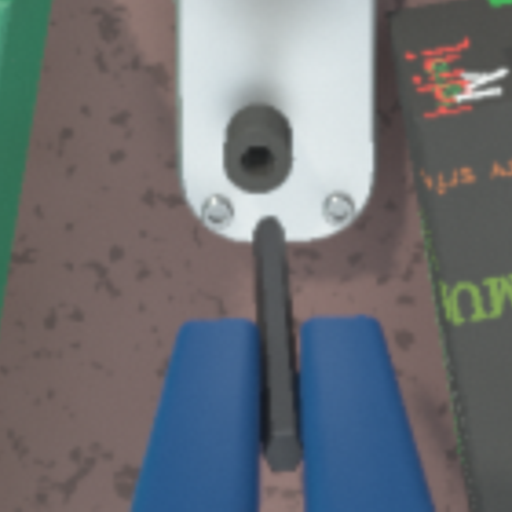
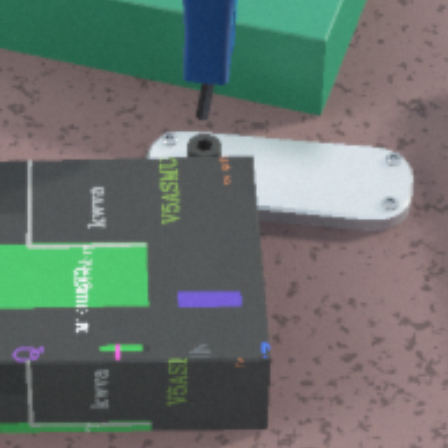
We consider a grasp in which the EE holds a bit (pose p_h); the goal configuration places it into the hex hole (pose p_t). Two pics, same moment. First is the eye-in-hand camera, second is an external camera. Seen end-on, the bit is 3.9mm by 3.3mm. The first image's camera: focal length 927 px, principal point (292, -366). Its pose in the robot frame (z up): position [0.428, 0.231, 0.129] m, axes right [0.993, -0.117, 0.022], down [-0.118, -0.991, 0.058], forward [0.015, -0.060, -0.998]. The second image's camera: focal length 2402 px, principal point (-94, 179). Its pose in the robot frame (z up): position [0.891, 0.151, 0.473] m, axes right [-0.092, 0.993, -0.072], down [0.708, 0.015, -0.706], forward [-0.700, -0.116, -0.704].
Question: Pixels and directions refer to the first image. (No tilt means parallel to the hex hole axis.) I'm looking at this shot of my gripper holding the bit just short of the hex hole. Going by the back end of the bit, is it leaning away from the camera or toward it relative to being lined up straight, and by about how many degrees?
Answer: Toward the camera, 6.9°

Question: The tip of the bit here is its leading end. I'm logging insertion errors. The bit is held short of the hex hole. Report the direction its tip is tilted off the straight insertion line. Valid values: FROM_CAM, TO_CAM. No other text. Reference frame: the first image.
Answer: FROM_CAM

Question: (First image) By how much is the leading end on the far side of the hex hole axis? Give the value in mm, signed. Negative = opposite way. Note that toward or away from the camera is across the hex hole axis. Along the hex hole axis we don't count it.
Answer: 1

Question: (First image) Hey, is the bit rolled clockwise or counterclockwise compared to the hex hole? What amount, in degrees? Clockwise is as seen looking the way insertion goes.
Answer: Unclear from this view: somewhere between 9.0 deg clockwise and 22.0 deg counterclockwise. I'd look again from closer, or from another side.
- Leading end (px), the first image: (268, 230)
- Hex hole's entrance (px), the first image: (258, 162)
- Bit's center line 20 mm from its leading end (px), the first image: (276, 348)
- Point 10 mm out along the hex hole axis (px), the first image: (256, 214)
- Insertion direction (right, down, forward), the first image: [-0.02, -0.06, 1.00]
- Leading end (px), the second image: (202, 116)
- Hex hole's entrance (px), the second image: (204, 144)
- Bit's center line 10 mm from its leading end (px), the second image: (206, 90)
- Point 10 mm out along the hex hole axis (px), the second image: (204, 117)
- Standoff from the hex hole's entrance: 12 mm
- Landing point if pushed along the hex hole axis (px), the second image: (201, 147)
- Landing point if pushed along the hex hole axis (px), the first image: (268, 167)
